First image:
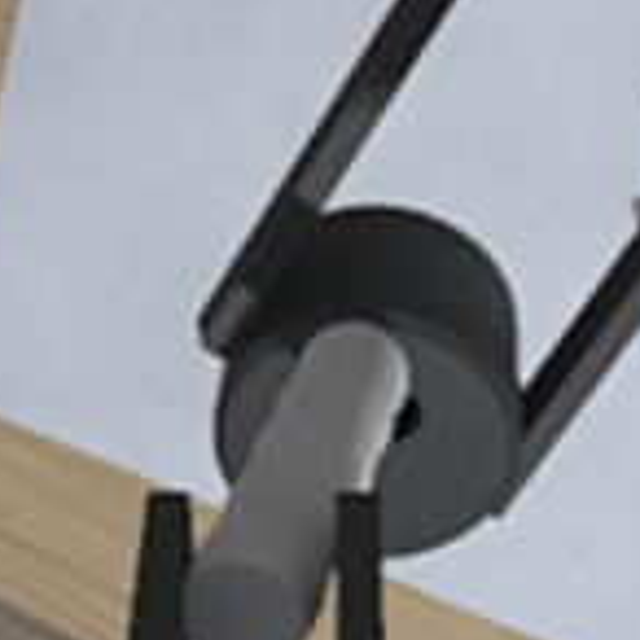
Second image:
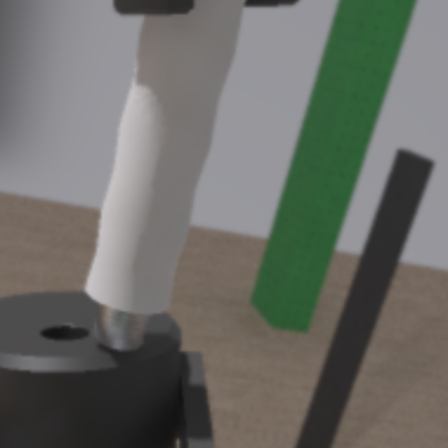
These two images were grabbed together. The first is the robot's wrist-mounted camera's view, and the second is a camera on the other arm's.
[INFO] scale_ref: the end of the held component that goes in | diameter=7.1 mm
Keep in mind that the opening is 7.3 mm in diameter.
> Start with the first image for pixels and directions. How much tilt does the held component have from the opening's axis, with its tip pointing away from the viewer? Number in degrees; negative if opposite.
9.7
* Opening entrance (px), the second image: [65, 332]
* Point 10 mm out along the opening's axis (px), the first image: [386, 468]
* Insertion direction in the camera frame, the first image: [0.07, -0.67, 0.74]
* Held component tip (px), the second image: [117, 339]
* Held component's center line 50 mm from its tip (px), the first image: [259, 582]
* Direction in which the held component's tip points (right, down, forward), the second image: [-0.21, 0.87, 0.45]
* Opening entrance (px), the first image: [390, 415]
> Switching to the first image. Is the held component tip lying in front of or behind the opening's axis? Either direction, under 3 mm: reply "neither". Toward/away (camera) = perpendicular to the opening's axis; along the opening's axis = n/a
In front
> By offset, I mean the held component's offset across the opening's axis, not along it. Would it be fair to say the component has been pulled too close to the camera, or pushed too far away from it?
pulled
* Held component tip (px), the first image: [365, 350]
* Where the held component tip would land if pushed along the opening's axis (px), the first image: [365, 346]
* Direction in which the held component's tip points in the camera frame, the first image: [0.20, -0.52, 0.83]
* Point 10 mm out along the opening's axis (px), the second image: [64, 265]
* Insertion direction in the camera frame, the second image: [0.00, 0.92, 0.40]
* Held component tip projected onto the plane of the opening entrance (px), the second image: [116, 345]
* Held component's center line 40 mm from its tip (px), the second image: [188, 38]
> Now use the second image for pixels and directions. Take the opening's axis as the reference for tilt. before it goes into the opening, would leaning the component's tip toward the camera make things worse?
no
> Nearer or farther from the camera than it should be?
nearer
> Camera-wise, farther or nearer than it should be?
Nearer
